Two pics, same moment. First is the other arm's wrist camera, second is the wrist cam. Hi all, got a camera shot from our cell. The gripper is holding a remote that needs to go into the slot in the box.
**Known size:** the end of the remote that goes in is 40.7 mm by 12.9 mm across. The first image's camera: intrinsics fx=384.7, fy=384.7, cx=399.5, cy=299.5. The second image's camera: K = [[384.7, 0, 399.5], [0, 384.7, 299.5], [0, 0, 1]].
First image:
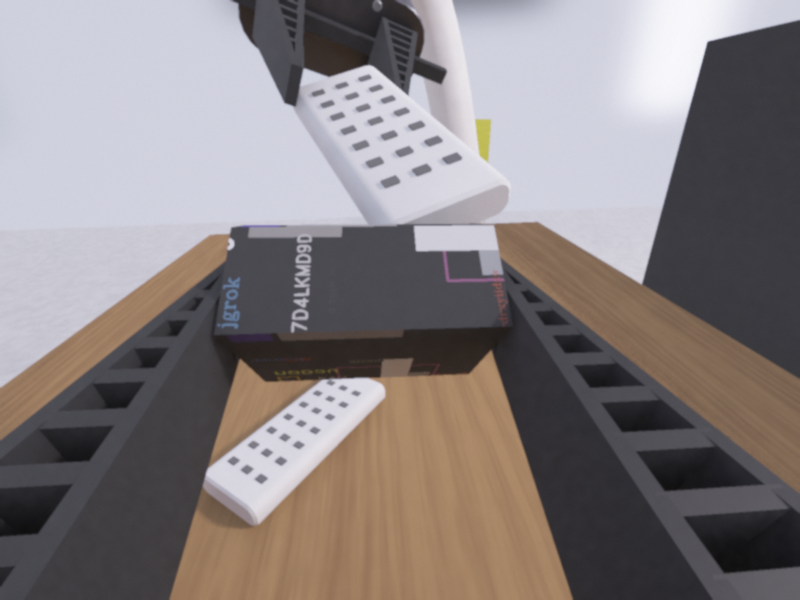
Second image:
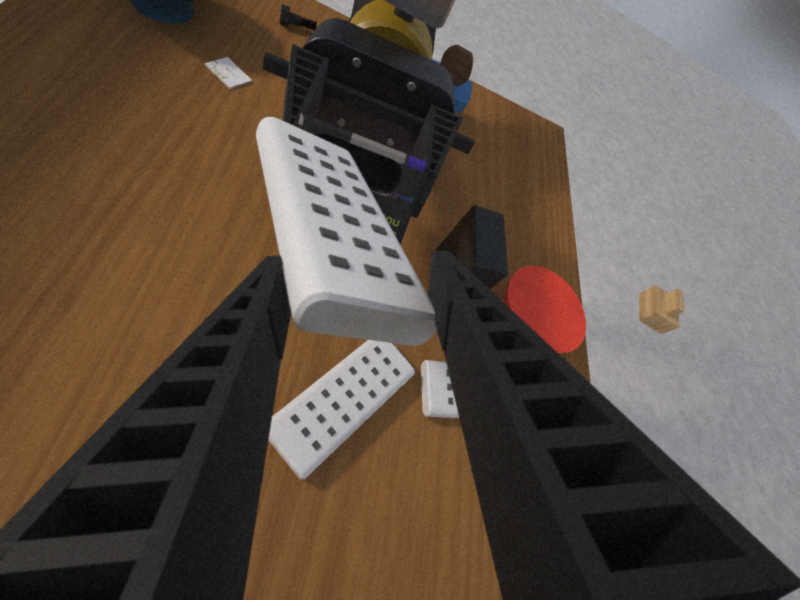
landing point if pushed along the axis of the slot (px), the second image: (308, 147)
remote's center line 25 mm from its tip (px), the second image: (317, 176)
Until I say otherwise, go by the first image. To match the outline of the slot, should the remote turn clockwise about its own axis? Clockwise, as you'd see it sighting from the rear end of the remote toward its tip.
no
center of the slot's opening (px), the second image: (354, 165)
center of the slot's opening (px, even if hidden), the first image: (375, 248)
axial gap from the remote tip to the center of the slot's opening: 9 mm
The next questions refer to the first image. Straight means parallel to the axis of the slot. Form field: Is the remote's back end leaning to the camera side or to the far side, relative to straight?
The back end leans 14° to the far side.
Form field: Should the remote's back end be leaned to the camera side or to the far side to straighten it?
The back end should be leaned 14° to the camera side.
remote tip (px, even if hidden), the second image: (306, 147)
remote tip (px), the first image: (450, 219)
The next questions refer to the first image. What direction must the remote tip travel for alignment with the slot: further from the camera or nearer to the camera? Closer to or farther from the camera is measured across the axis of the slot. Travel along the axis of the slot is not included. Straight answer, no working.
nearer
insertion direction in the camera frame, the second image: [-0.11, -0.38, 0.92]
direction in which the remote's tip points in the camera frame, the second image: [-0.33, -0.69, 0.65]
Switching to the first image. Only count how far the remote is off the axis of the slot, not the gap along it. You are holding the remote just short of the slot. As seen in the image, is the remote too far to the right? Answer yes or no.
Yes
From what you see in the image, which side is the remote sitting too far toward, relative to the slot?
The right
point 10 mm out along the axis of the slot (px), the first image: (374, 217)
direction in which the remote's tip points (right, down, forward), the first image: [0.42, 0.68, -0.60]
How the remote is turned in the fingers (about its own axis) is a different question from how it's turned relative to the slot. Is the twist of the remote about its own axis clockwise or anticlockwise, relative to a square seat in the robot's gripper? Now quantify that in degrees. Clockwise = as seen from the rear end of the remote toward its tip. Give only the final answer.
30 deg clockwise
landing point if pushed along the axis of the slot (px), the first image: (454, 246)
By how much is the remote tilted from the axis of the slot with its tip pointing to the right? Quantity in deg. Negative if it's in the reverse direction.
+23
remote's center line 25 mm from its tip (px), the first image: (412, 176)
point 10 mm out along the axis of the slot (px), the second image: (354, 166)
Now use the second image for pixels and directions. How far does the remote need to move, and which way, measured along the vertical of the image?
8 mm toward the bottom
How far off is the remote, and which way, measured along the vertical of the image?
8 mm toward the top
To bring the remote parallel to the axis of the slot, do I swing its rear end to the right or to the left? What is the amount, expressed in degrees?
13 deg left
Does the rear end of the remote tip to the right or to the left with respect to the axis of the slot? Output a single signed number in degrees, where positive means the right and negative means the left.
+13
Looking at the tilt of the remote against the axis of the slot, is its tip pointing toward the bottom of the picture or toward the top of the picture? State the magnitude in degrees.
23 deg up
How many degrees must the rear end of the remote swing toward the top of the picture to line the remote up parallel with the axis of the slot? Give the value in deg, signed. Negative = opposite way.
+23
